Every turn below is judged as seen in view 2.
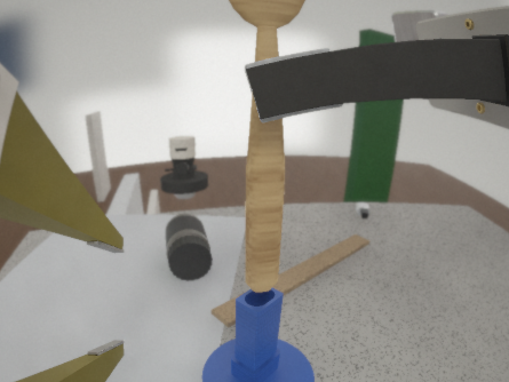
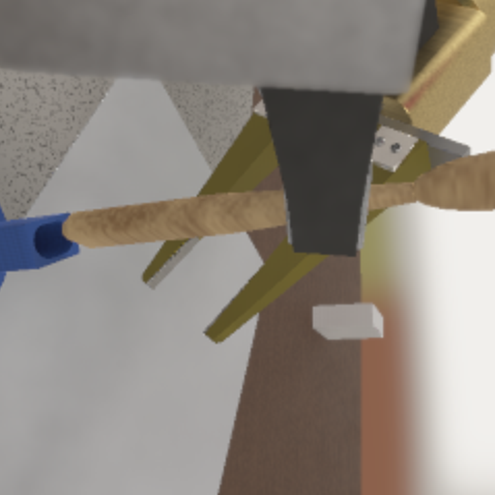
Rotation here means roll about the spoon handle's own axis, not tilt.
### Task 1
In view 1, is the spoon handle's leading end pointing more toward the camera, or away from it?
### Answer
away

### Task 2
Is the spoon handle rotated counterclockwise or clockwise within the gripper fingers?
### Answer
counterclockwise
